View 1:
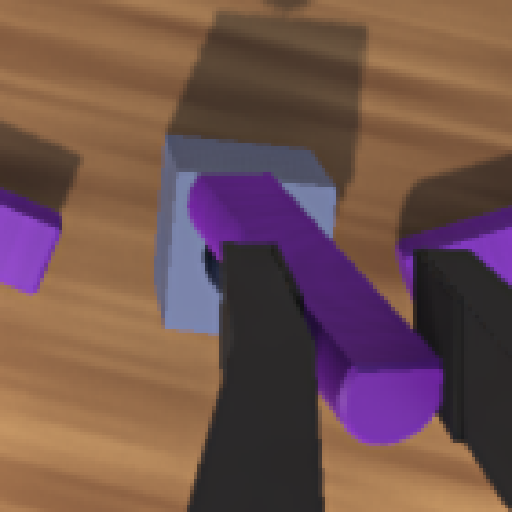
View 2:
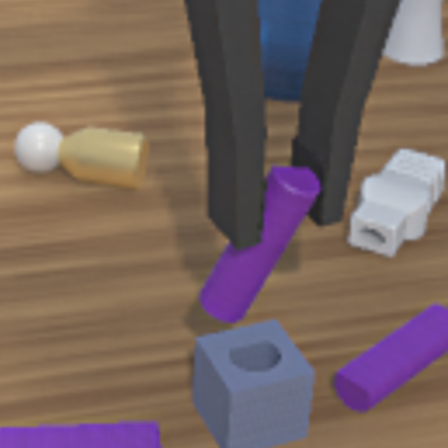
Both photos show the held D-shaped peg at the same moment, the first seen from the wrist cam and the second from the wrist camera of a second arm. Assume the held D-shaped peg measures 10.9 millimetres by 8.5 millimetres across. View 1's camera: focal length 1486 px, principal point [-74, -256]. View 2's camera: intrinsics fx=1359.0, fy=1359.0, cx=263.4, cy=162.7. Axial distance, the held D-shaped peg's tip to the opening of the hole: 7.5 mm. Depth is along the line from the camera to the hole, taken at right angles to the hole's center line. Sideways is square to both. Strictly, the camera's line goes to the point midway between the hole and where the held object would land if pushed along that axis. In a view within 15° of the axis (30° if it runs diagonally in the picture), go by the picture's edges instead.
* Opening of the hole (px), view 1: [250, 258]
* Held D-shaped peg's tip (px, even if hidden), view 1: [229, 195]
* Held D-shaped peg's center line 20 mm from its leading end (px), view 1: [309, 292]
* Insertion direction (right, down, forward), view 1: [0.08, 0.02, 1.00]
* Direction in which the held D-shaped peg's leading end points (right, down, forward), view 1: [-0.22, -0.20, 0.96]
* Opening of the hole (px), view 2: [254, 354]
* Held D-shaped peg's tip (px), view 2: [221, 305]
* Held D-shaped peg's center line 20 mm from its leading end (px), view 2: [261, 237]
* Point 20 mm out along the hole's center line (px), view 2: [261, 278]
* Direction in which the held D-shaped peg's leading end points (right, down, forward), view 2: [-0.42, 0.75, 0.51]
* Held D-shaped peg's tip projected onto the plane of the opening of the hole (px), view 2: [219, 333]
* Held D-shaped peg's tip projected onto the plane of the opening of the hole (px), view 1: [221, 178]
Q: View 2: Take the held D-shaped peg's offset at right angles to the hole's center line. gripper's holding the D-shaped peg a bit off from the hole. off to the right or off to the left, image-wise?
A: to the left
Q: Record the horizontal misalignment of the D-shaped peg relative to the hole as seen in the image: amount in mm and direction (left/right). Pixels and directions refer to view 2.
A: 7.8 mm left
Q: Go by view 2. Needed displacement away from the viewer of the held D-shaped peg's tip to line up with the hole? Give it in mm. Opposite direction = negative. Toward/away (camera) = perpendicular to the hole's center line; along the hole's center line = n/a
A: -6.4
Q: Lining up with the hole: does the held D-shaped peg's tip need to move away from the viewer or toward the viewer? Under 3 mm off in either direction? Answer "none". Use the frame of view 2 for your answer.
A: Toward
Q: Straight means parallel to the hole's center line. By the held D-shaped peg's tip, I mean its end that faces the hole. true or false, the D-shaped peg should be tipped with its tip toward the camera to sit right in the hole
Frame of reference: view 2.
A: true
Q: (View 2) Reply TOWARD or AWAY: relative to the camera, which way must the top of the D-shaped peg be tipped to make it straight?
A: AWAY
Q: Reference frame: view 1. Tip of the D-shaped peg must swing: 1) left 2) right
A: 2
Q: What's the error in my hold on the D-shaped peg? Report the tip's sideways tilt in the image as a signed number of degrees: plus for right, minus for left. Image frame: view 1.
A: -10°
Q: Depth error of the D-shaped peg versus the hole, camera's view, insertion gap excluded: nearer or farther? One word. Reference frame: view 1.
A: nearer
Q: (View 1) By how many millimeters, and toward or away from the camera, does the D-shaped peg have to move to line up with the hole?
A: 10.0 mm away from the camera.
